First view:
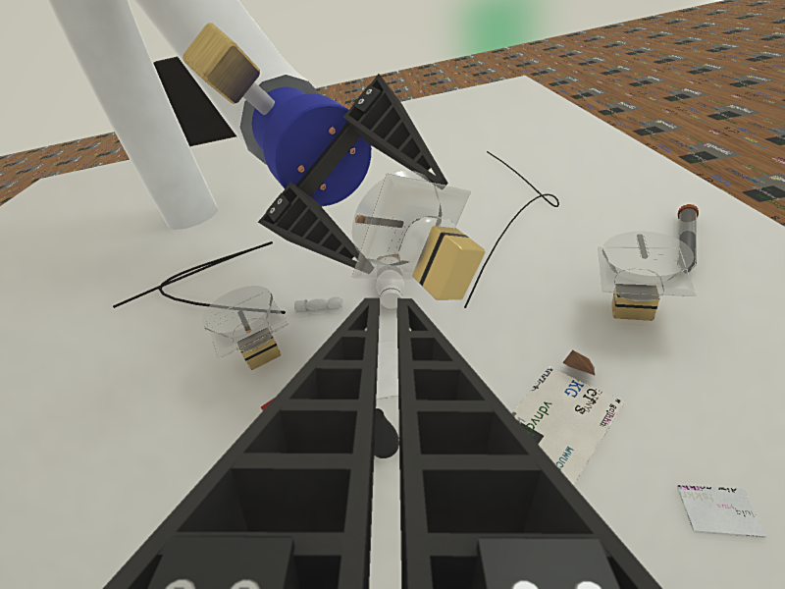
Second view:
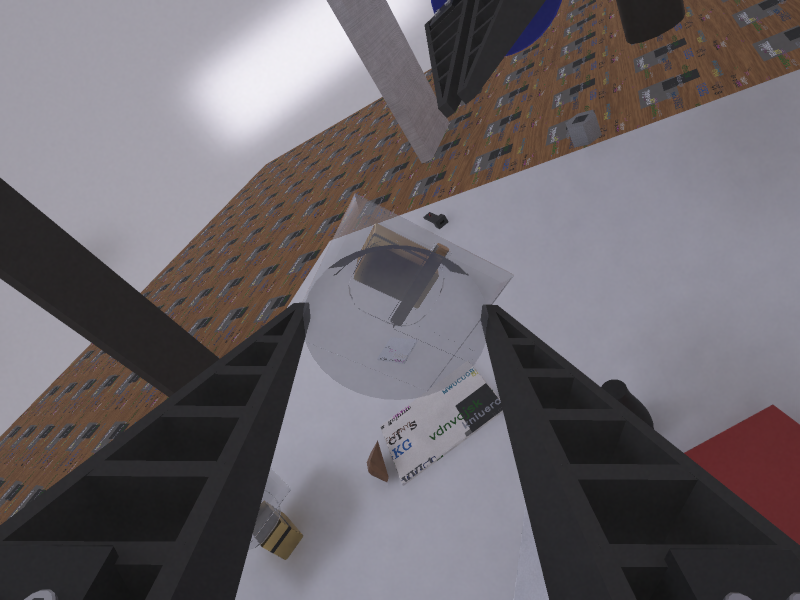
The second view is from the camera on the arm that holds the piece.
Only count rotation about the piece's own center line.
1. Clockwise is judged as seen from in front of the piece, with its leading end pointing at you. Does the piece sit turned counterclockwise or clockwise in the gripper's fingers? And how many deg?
Counterclockwise, 27°

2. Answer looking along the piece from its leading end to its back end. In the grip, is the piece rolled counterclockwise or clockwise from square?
Counterclockwise

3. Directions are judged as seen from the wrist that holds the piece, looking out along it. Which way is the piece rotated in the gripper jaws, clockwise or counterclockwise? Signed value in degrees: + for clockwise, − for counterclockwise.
27
